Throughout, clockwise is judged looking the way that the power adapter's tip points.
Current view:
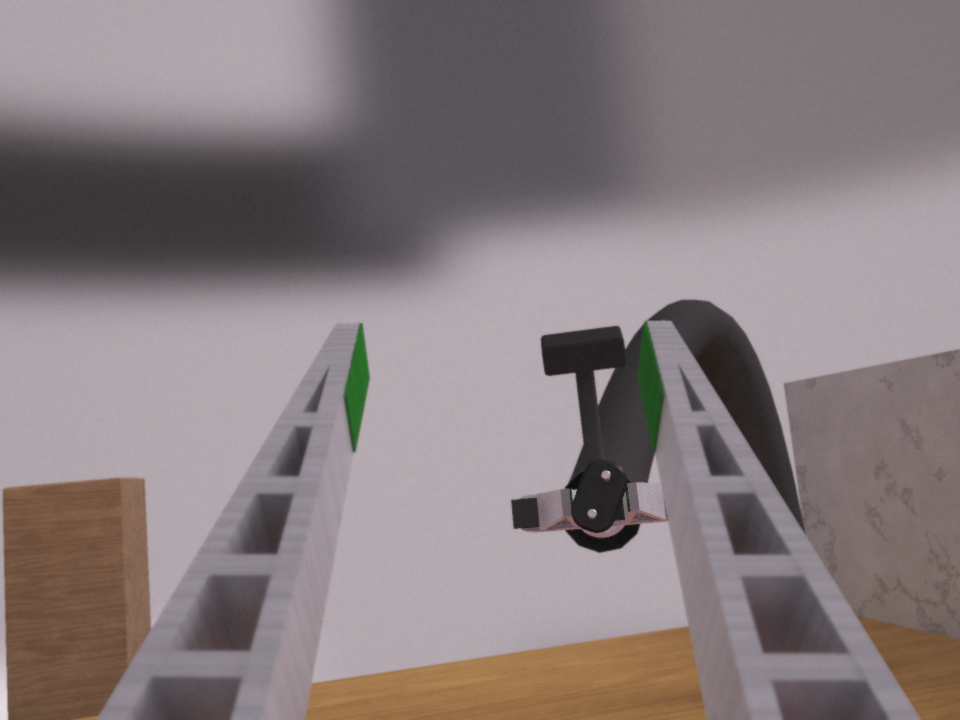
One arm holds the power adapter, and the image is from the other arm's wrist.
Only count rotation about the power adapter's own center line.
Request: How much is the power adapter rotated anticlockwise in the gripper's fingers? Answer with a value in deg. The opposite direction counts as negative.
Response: +26.0

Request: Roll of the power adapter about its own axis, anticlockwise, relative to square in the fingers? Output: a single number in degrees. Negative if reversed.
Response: +26.0
